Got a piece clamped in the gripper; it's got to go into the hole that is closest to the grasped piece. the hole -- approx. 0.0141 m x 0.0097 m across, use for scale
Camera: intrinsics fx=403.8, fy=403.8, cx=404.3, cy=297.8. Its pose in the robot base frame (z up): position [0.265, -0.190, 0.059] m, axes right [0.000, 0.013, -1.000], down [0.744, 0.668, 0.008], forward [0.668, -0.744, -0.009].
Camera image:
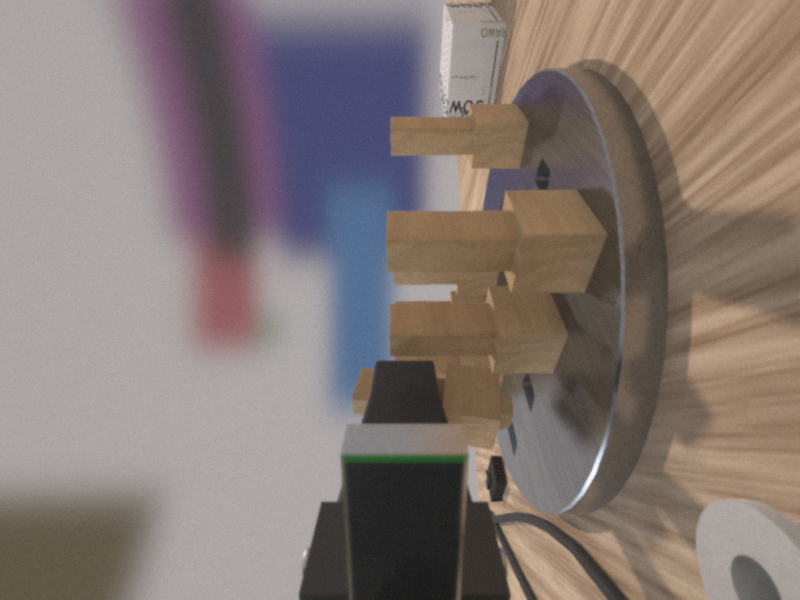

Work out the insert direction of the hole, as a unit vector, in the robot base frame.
[0.00, 0.00, -1.00]
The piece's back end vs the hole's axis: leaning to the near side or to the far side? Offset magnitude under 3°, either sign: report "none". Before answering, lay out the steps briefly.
If it were straight, the piece would be seen about 75° from end-on
It's seen about 81° from end-on
Its back end leans 81 - 75 = 6° to the far side, so its leading end points to the near side
Answer: Far side
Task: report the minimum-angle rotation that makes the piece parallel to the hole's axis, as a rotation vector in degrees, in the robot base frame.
[-10, 0, 0]
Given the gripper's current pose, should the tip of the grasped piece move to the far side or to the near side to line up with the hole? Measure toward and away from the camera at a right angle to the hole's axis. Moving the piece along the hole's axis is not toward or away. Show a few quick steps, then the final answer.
Leading end at [511, 411], hole at [528, 390]
Gap along the axis ≈ 8.7 mm
Pushed straight in, it lands at [534, 410]
Its miss has a component of 4.6 px to the near side
Scale that way ≈ 0.83 px/mm
Offset = 4.6 / 0.83 = 5.5 mm
Answer: Far side
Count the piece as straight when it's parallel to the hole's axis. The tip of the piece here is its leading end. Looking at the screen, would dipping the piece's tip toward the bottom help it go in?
No
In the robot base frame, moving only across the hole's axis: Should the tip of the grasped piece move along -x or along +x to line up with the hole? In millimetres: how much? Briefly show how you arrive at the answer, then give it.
Move toward the bottom of the picture ≈ -7.4 mm, along [0.56, 0.83, 0.00]
Move to the far side ≈ 5.6 mm, along [0.83, -0.56, 0.00]
x: -7.4 × 0.56 + 5.6 × 0.83 = 0.5 mm
Answer: +x, 0.5 mm
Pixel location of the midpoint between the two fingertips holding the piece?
[404, 394]
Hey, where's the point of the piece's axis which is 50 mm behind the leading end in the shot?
[378, 393]
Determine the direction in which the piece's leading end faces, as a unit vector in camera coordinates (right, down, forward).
[0.99, 0.10, -0.12]
